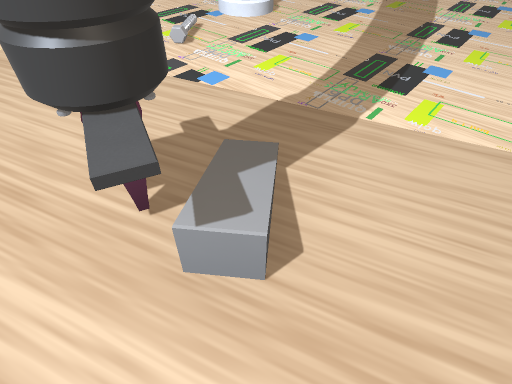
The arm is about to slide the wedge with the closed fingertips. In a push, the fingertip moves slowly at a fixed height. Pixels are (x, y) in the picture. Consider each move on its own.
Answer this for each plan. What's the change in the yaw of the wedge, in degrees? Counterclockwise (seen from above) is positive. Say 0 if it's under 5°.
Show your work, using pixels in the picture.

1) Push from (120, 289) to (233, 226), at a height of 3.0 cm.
Center of mass: (235, 201)
Looking along the push, its line passes 2.8 cm right of the center of mass.
Pushing on the right turns it counterclockwise.
Answer: 11

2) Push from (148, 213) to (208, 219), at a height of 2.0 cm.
Center of mass: (235, 201)
Looking along the push, its line passes 2.3 cm right of the center of mass.
Pushing on the right turns it counterclockwise.
Answer: 14
